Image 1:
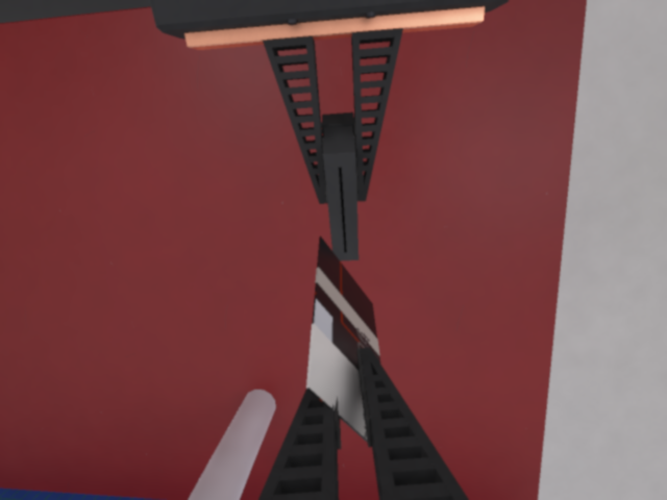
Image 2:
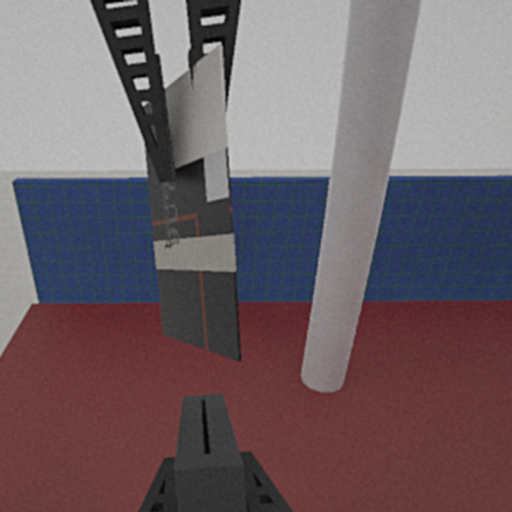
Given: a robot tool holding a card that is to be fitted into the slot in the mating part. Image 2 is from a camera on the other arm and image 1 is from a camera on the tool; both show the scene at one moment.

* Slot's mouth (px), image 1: [343, 214]
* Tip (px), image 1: [347, 272]
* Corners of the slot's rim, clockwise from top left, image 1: [338, 168], [341, 168], [346, 251], [344, 251]
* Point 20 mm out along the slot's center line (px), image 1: [343, 236]
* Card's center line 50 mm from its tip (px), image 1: [351, 344]
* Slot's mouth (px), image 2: [204, 420]
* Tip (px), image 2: [196, 346]
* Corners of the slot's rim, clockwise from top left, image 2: [200, 399], [205, 399], [210, 452], [203, 453]
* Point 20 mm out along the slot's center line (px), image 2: [199, 355]
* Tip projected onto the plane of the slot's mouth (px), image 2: [200, 401]
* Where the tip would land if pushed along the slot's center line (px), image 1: [346, 249]
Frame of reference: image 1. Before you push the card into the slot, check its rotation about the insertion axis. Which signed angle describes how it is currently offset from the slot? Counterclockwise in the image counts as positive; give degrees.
+29°
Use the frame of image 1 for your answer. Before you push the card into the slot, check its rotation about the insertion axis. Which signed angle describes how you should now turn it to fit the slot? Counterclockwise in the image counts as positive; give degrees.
-29°
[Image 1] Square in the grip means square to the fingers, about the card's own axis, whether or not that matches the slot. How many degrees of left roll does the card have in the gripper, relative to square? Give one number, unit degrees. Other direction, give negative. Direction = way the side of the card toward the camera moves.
28
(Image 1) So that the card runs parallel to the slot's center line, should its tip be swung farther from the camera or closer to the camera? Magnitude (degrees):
Closer, 7°
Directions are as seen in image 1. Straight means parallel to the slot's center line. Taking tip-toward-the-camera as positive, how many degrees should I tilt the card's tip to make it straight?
7 degrees
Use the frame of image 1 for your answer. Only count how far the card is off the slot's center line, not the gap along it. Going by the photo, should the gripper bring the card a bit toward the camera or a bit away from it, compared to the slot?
A bit toward the camera, 24.6 mm.
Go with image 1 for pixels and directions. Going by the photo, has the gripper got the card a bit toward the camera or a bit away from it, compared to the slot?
A bit away from the camera, 24.6 mm.
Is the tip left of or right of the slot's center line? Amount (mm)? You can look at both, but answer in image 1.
Right, 1.2 mm
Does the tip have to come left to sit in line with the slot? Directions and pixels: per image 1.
Yes
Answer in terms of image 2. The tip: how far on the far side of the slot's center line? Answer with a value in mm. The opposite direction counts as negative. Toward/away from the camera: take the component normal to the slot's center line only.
24.6
